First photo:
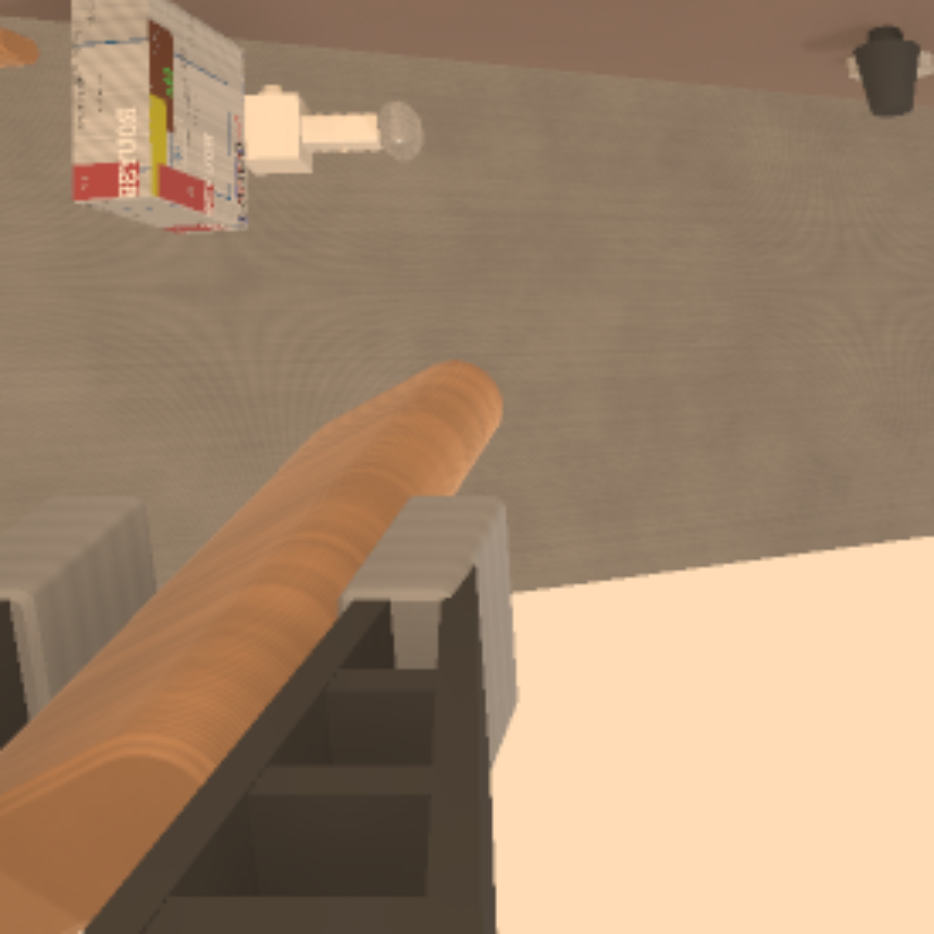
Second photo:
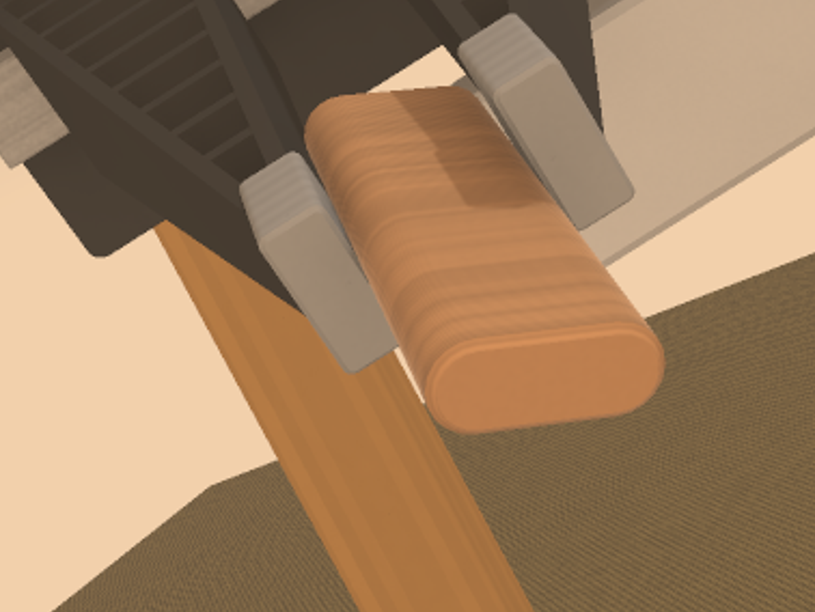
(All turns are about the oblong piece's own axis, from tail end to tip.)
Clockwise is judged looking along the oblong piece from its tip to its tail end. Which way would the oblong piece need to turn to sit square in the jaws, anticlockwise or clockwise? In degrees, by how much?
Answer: Anticlockwise, 29°
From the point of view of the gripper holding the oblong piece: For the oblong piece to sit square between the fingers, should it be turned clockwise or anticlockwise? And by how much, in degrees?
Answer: Clockwise, 29°
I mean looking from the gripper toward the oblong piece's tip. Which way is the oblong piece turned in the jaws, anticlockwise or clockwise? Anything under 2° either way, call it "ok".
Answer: Anticlockwise
